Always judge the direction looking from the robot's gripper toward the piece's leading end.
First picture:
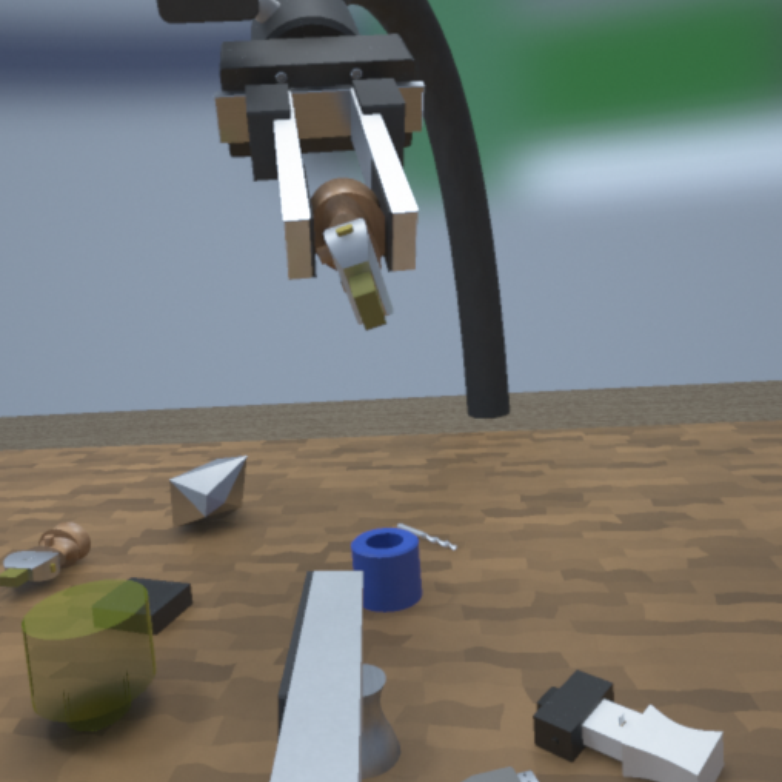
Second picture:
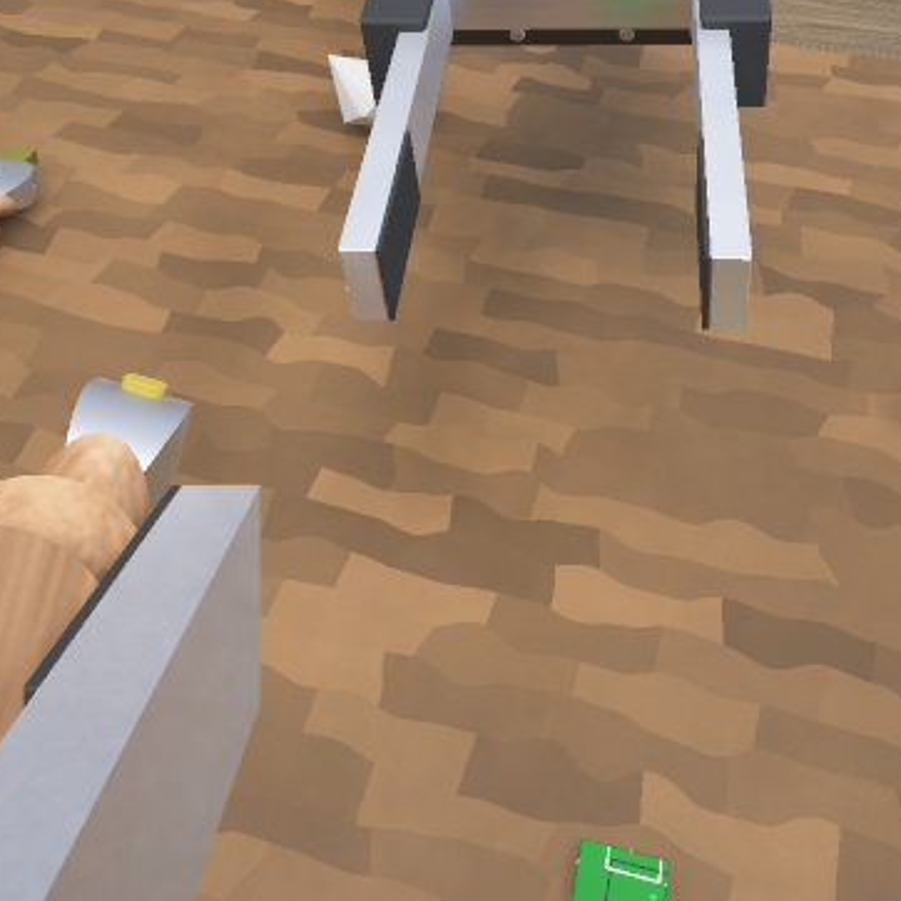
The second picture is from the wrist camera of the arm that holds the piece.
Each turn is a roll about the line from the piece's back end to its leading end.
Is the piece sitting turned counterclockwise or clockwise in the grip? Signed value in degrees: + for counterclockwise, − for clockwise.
-16
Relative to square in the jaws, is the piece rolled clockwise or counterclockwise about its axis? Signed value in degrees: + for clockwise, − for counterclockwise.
16
